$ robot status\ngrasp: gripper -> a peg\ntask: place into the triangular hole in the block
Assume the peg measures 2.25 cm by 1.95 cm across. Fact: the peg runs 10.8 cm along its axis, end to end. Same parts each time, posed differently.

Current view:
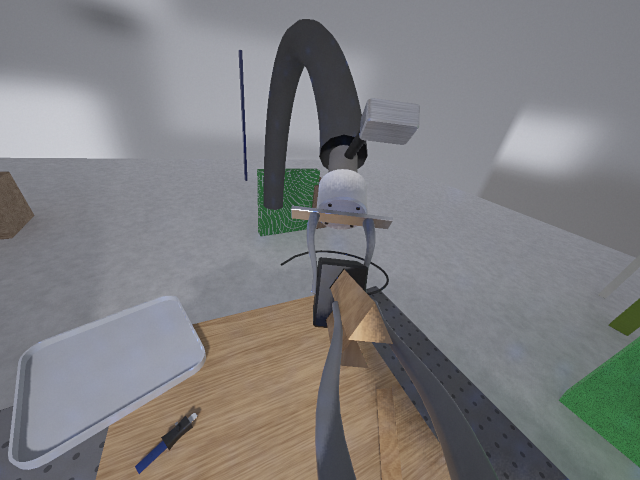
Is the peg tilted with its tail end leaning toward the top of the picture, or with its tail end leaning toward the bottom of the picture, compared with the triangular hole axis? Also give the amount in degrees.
0 degrees
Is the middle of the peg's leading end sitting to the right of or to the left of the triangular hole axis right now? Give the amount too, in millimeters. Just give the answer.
0 mm
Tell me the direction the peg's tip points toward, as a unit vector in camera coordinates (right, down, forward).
[-0.04, -0.02, 1.00]

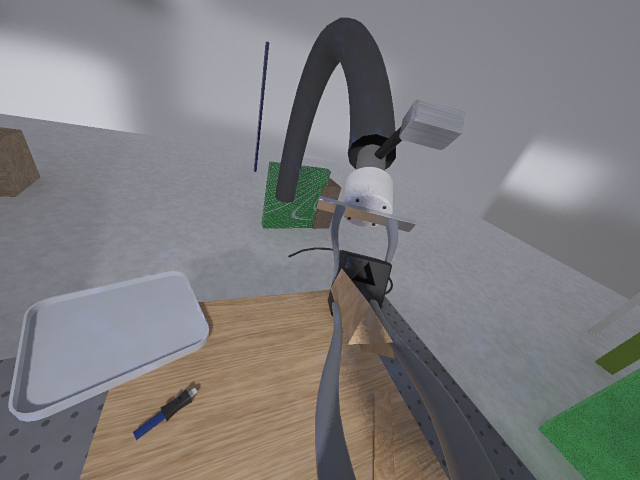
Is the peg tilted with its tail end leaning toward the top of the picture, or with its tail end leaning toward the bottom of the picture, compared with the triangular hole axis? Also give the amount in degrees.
down, 1 degree
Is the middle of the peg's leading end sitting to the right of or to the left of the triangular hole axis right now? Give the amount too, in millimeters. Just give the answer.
left, 23 mm
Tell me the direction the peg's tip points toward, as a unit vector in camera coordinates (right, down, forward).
[-0.03, -0.04, 1.00]

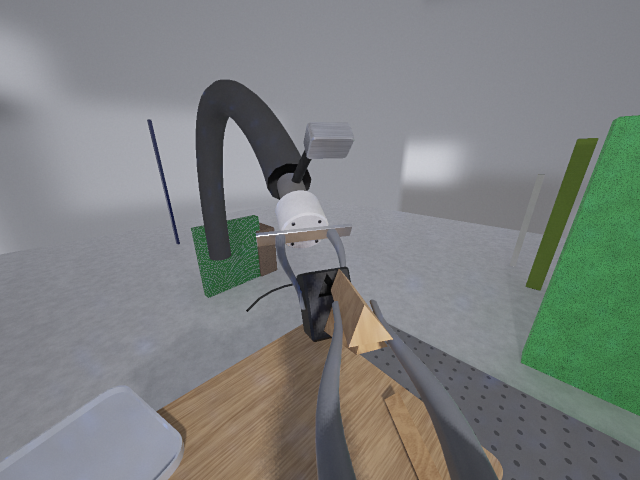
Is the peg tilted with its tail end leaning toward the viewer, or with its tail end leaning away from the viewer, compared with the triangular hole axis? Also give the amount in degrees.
toward, 12 degrees
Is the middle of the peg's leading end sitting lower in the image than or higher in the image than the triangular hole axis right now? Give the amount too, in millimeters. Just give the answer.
higher, 6 mm
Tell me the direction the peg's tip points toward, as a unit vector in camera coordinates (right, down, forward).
[-0.03, -0.04, 1.00]

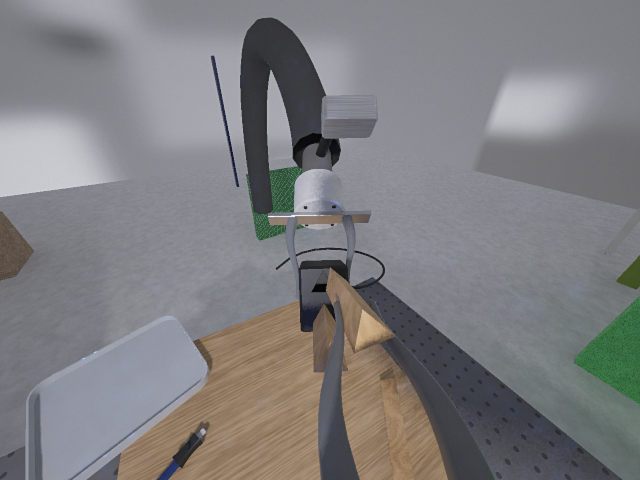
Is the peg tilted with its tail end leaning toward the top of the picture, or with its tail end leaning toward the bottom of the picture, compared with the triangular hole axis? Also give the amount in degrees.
down, 2 degrees
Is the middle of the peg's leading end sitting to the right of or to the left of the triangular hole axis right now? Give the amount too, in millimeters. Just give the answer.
right, 11 mm
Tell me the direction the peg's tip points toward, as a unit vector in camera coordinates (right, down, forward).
[-0.10, -0.07, 0.99]

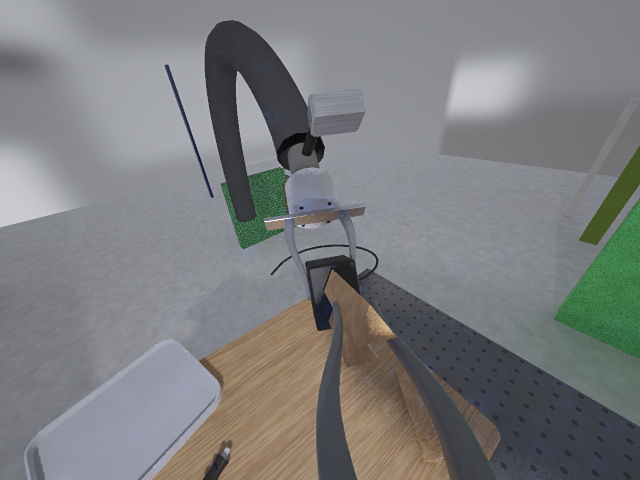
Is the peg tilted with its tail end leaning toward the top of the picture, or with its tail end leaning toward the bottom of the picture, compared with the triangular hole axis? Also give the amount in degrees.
0 degrees
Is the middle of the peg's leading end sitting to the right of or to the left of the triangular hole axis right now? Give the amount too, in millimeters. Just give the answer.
0 mm
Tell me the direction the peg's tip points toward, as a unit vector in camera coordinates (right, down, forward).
[-0.12, -0.04, 0.99]

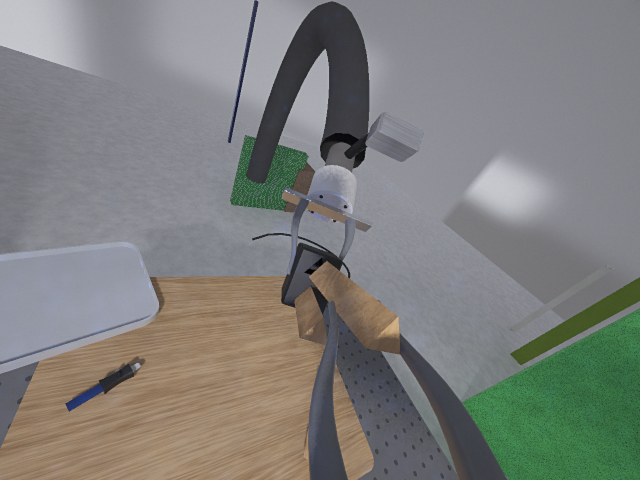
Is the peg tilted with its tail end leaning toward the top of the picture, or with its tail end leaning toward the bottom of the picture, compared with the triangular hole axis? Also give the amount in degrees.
down, 4 degrees
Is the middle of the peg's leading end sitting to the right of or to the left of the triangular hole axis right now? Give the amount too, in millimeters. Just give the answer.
right, 1 mm
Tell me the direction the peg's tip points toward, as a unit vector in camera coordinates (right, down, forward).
[-0.30, -0.17, 0.94]

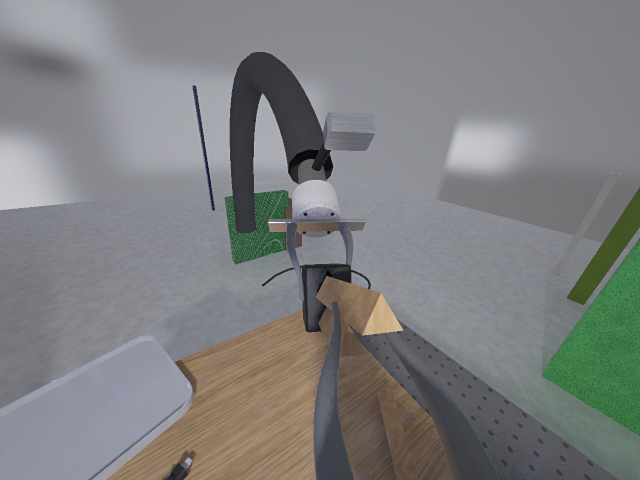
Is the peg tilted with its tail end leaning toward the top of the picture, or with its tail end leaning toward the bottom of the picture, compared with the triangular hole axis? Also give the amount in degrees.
0 degrees
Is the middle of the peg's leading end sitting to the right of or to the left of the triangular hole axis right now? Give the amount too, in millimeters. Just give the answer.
left, 3 mm
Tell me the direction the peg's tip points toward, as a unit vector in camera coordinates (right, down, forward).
[-0.23, 0.07, 0.97]
